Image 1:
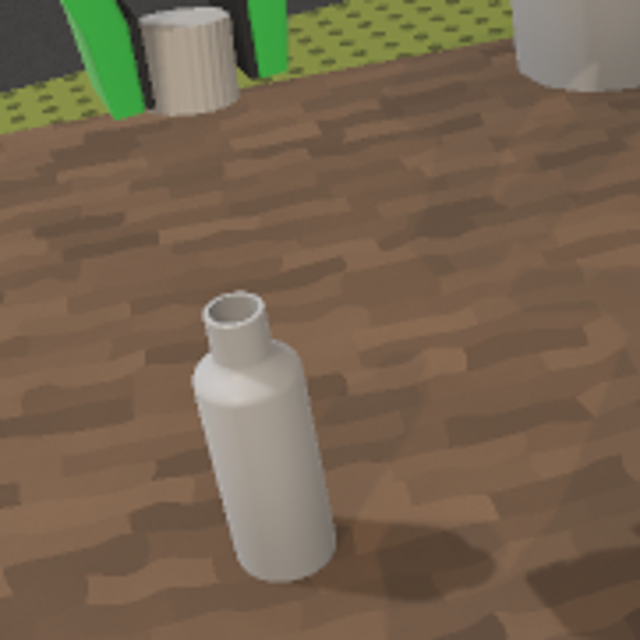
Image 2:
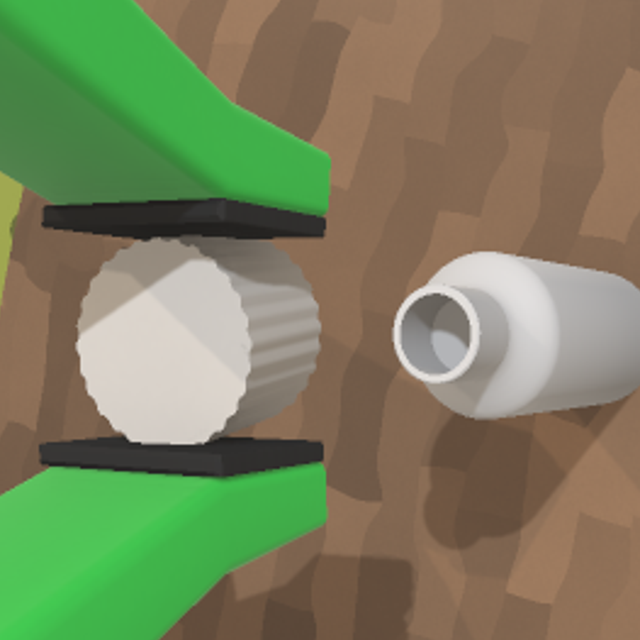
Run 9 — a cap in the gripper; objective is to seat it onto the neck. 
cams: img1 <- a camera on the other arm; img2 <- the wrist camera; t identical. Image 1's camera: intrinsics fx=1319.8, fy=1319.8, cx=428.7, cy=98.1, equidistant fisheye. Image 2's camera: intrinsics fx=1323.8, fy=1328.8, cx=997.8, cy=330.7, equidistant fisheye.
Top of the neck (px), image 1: [233, 309]
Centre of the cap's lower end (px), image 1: [191, 101]
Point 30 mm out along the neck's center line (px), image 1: [206, 178]
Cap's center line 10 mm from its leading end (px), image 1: [184, 49]
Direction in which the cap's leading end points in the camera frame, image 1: [0.07, 0.96, 0.27]
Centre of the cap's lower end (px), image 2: [238, 329]
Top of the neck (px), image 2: [435, 334]
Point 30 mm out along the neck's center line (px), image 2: [318, 331]
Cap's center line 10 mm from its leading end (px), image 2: [191, 339]
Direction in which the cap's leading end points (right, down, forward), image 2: [-0.12, -0.09, 0.99]
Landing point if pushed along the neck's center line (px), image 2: [435, 333]
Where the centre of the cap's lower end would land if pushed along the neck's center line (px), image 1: [233, 308]

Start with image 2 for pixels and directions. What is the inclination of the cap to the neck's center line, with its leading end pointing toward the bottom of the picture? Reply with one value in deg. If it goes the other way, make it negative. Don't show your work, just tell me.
-6

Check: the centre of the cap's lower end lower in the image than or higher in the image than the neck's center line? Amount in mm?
0 mm

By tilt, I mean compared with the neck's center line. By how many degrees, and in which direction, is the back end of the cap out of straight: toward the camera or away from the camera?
8°, toward the camera

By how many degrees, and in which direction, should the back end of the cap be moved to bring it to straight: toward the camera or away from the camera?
8°, away from the camera

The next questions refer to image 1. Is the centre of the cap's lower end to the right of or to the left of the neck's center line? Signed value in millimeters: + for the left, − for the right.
0
